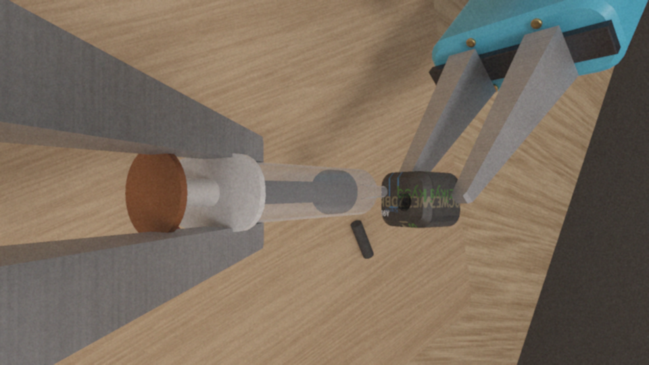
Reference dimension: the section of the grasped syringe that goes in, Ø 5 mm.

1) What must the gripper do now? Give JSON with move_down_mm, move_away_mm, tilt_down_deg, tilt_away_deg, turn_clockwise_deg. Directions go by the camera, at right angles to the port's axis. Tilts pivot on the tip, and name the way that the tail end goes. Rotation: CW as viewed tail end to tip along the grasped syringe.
{"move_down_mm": 3.6, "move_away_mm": -1.6, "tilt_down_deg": -1, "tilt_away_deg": 16, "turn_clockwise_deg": 0}

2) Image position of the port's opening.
[403, 201]

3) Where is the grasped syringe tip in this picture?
[382, 191]

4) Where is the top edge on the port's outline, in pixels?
[403, 191]

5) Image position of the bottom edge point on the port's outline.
[403, 211]

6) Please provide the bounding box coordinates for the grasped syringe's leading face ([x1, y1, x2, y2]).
[377, 186, 387, 197]

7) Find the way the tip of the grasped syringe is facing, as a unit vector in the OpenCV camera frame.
[0.58, 0.01, 0.82]

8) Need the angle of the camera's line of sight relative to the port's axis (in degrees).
41.4

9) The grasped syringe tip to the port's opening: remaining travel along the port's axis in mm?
10 mm

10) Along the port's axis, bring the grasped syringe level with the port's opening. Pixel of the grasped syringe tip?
[400, 191]
